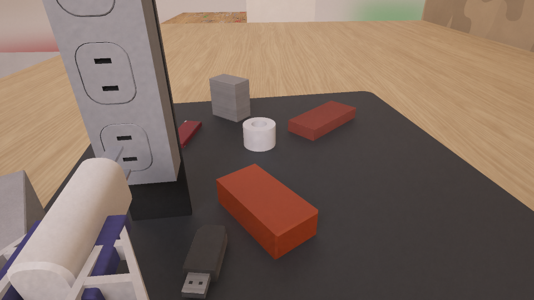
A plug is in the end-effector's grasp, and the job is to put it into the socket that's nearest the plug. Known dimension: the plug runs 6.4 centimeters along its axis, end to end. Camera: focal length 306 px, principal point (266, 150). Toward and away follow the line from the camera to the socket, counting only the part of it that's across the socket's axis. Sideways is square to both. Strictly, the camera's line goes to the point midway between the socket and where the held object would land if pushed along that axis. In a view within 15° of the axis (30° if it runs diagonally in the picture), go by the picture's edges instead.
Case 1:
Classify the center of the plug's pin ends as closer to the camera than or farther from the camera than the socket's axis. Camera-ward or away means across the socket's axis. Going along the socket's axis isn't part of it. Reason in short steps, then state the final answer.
Tip at (120, 158), socket at (127, 148)
Gap along the axis ≈ 23.4 mm
Pushed straight in, it lands at (133, 135)
Its miss has a component of 15.0 px closer to the camera
Scale that way ≈ 1.67 px/mm
Offset = 15.0 / 1.67 = 9.0 mm
Answer: Closer
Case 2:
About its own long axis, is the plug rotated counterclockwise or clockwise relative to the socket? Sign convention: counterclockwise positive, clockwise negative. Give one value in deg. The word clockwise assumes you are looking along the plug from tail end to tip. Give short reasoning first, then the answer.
Across its tip, its midline runs from (112, 159) to (127, 158)
Matched to the socket, that would run from (112, 159) to (127, 158)
So it's rolled about 0°
Answer: 0
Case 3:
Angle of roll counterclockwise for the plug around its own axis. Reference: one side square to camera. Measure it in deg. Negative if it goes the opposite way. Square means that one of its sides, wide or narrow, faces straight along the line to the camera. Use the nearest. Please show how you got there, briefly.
Across its tip, its midline runs from (112, 159) to (127, 158)
Square to the camera, that would run from (113, 155) to (127, 161)
So it's rolled about 35° counterclockwise
Answer: 35
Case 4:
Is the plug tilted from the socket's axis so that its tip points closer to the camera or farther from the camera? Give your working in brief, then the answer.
Tip at (120, 158)
50 mm back along its center line: (71, 252)
If it were straight, that would be at (74, 243)
The difference has a component of 9.7 px farther from the camera
At about 2.35 px/mm, that's 9.7 / 2.35 = 4.1 mm
Its tail end leans asin(4.1 / 50) = 5° that way, so its tip points closer to the camera
Answer: Closer
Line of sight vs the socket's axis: 33°
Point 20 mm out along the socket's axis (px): (116, 169)
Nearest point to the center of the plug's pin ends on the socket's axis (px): (113, 173)
